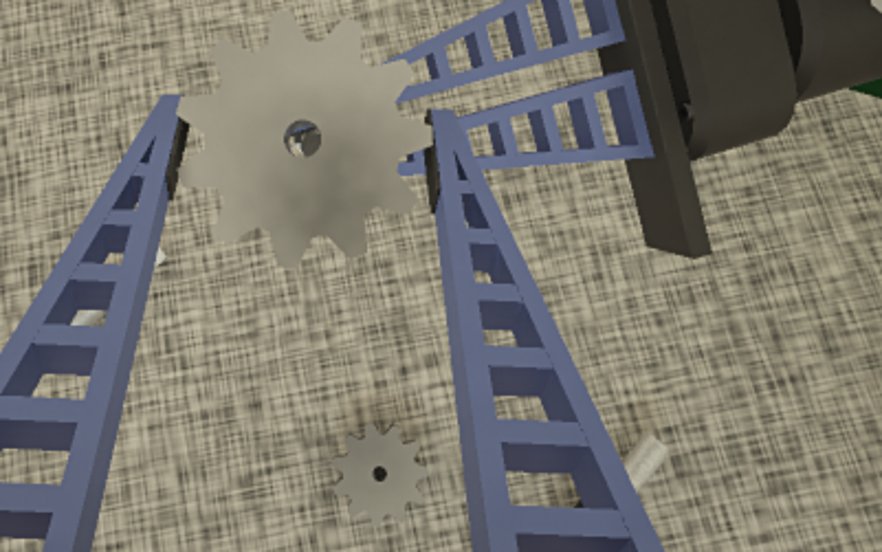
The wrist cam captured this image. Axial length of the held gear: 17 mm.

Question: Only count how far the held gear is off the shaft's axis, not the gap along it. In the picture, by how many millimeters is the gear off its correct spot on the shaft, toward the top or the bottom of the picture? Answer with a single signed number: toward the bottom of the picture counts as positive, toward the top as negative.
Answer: -1.3 mm

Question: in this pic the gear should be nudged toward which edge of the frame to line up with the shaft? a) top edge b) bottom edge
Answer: b

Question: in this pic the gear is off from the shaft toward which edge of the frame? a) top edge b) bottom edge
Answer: a

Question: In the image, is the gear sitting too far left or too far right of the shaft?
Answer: Left

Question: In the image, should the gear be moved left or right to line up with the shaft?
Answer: Right

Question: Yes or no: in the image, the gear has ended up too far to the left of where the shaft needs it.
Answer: Yes

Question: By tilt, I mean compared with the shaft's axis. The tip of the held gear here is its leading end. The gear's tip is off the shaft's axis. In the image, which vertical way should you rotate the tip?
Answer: Up

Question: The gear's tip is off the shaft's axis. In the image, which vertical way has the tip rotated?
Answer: Down

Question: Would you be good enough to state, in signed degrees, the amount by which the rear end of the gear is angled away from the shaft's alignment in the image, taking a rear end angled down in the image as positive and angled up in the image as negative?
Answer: -5°
